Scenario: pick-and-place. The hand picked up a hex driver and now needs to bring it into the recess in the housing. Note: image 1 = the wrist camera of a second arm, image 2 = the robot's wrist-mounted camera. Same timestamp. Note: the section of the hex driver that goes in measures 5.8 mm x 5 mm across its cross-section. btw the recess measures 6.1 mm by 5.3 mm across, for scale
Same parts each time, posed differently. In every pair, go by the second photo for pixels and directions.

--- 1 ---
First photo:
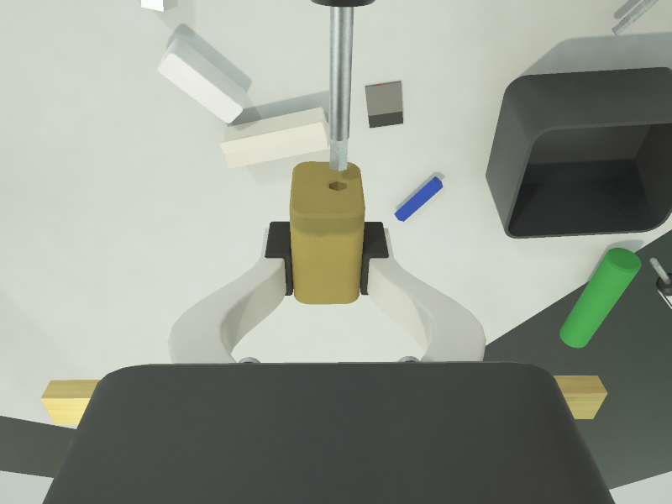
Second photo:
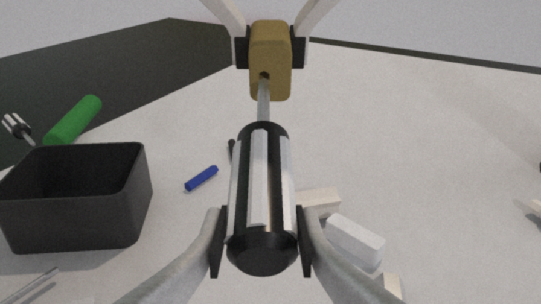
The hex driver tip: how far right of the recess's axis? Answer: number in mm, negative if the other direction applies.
0.0
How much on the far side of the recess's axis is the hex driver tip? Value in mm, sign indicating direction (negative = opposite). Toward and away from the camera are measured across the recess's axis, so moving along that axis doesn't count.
0.0
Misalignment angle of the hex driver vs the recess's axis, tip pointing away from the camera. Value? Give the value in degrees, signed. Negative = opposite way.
0
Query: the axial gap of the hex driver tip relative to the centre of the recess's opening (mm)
5.7 mm

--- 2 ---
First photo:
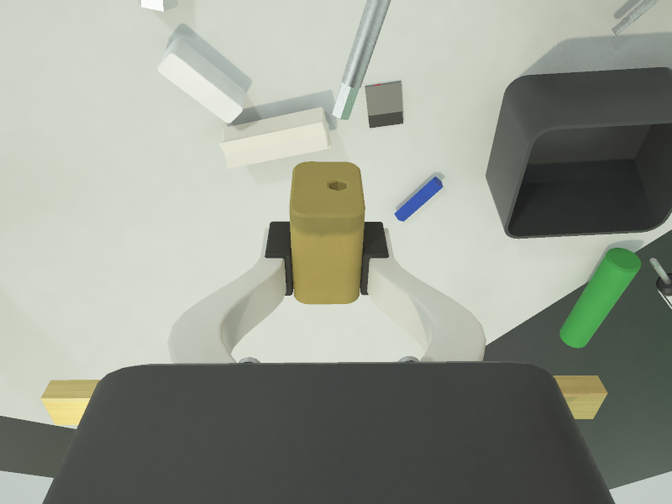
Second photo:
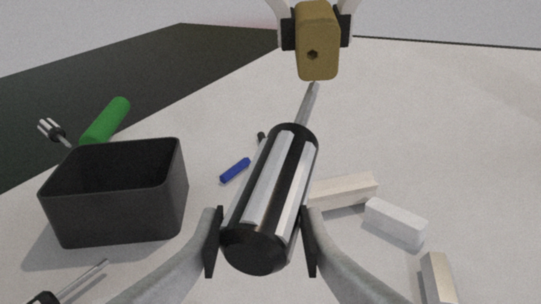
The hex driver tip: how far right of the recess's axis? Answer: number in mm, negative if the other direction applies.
-1.8
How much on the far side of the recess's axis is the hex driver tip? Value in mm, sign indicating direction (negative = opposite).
6.7
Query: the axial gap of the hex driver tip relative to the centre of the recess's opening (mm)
18.8 mm

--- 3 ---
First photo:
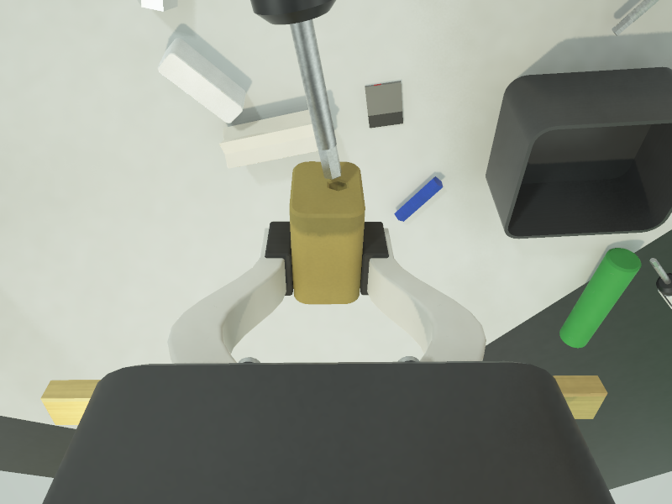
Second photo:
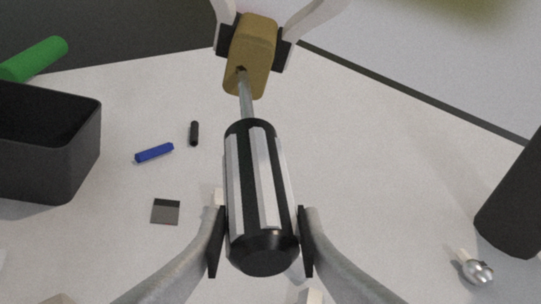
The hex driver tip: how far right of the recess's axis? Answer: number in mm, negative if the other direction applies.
1.5
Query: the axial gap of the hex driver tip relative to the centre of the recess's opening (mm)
3.3 mm
